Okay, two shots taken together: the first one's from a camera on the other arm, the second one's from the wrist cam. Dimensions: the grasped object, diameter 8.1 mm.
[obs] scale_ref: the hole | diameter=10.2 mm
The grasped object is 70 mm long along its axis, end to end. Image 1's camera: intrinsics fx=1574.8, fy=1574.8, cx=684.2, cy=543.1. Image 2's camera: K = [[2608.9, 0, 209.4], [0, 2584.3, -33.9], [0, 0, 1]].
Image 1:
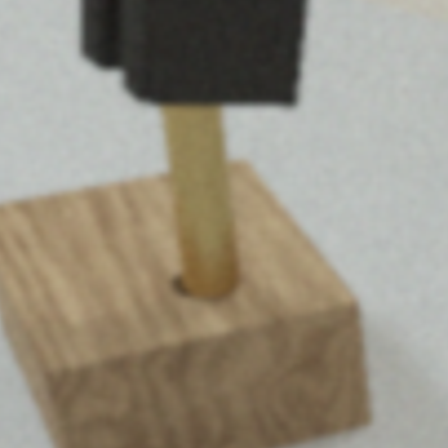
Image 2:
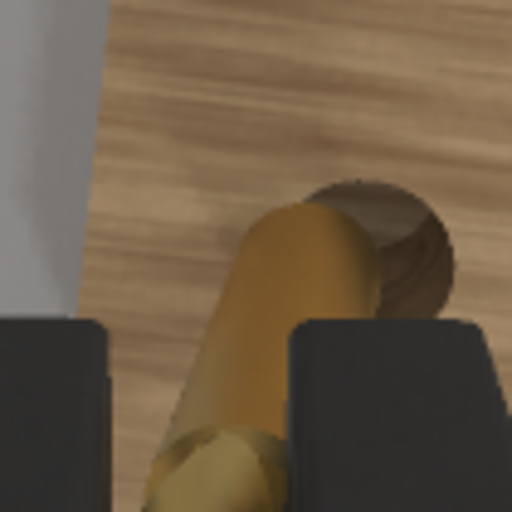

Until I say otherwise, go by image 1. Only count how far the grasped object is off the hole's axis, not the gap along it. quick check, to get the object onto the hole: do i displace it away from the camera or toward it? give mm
away from the camera, 2.8 mm
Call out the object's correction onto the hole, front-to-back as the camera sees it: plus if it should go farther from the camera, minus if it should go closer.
+2.8 mm
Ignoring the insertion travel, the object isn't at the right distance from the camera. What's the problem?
It's too close to the camera.
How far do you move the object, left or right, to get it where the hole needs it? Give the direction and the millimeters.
0.8 mm left
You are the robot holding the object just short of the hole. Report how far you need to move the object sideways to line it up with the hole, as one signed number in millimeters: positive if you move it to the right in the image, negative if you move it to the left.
-0.8 mm
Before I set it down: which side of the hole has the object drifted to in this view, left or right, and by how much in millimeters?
Right, 0.8 millimeters
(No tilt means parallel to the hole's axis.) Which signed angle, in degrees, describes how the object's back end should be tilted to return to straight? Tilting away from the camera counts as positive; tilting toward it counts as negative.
+5°
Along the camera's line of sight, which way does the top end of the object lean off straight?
Toward the camera
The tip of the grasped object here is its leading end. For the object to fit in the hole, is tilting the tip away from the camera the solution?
No
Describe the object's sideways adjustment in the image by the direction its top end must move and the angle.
Left, 2°
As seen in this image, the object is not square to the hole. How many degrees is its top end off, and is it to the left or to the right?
2 degrees, to the right
